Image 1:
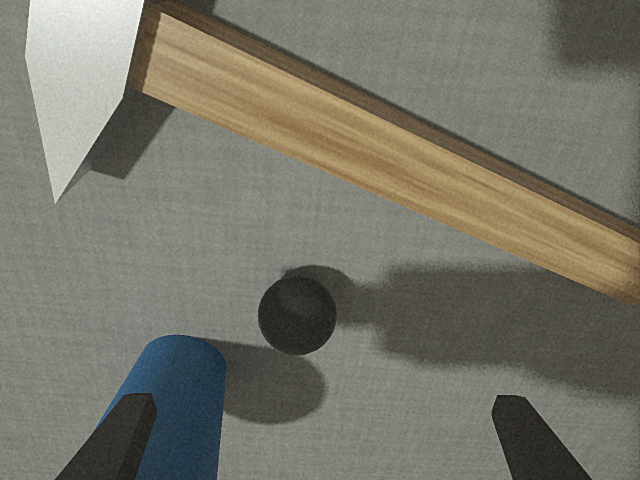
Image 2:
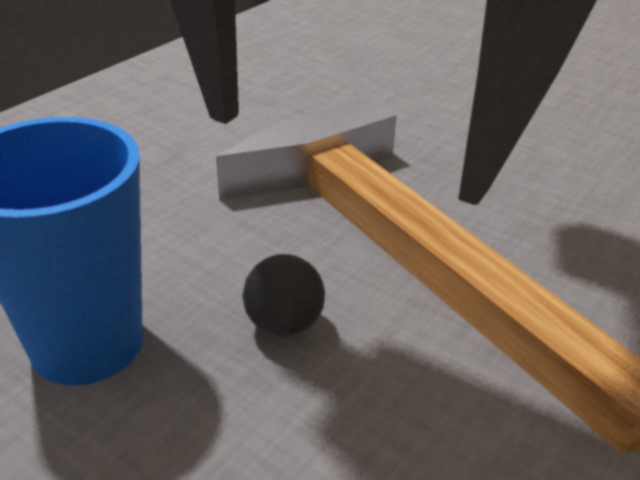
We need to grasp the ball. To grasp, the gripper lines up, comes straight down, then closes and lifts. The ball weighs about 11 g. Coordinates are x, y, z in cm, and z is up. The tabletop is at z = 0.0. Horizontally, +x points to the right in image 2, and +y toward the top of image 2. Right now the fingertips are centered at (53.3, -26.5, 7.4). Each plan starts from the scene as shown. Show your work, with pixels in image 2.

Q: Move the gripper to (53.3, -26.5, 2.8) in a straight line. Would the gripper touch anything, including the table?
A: Path of the gripper's tip: (339, 155) to (335, 254)
Height above the table: 7.4 cm to 2.8 cm
Nothing is in the way.
Answer: No.

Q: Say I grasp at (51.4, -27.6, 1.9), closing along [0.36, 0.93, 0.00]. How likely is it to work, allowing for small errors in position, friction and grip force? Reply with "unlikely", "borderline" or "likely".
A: Open fingertips: (232, 371) and (329, 221)
Their height above the table: 1.9 cm
Way in: clear.
The fingers overlap it by 1.3 cm from their tips.
Width at the pads: 3.1 cm
Once gripped, the pads press on it about 10° from head-on.
Weight: about 11 g
Center of mass: (284, 295), 0.1 cm horizontally from the middle of where it's gripped
The pads can hold that.
Answer: likely
